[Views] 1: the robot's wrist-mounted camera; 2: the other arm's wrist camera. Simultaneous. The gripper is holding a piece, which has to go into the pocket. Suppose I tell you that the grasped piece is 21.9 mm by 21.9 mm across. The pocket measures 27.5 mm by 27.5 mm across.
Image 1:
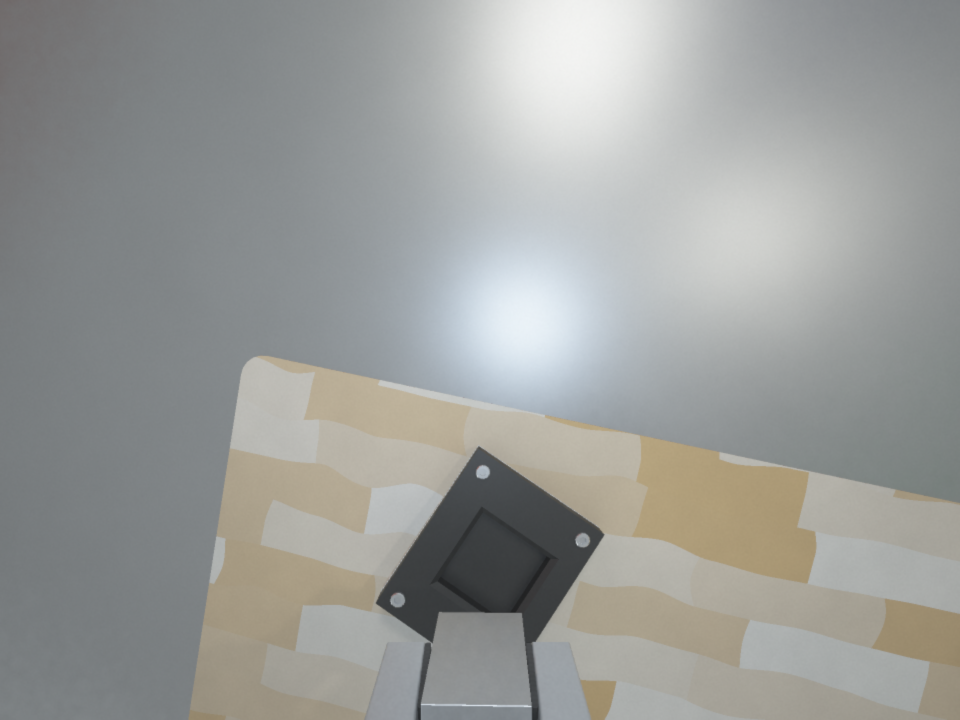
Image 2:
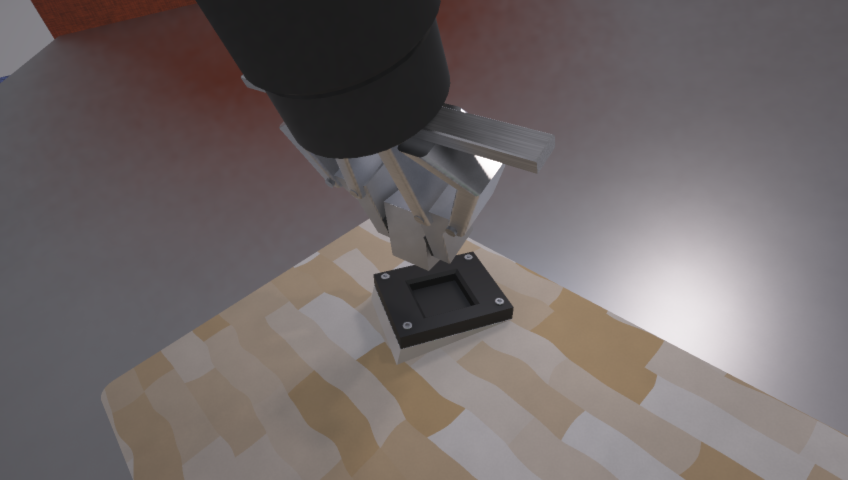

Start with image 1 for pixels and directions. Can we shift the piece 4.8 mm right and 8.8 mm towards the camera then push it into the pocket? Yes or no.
No. Swing the piece's back end 5° towards the camera, pivoting on its leading end. Twist it 34° clockwise, as seen from its back end. Then make that move, and slide it straight in.
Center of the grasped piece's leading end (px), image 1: (480, 652)
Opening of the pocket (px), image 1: (494, 572)
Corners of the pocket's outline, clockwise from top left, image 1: (483, 513), (551, 560), (505, 631), (436, 583)
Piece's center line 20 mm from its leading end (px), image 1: (478, 711)
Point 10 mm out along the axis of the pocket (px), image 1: (495, 584)
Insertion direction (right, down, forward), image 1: [0.00, 0.06, 1.00]
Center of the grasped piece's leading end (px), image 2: (423, 250)
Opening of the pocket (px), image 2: (441, 291)
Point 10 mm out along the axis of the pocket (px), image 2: (441, 277)
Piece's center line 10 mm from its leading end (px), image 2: (422, 234)
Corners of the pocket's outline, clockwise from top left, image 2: (408, 281), (455, 270), (475, 302), (425, 315)
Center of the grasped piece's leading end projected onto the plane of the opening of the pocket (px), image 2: (424, 297)
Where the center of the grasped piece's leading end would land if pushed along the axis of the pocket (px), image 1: (480, 599)

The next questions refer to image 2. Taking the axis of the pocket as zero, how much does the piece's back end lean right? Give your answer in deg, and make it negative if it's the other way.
-4

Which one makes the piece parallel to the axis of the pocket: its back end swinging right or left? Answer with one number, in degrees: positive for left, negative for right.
-4
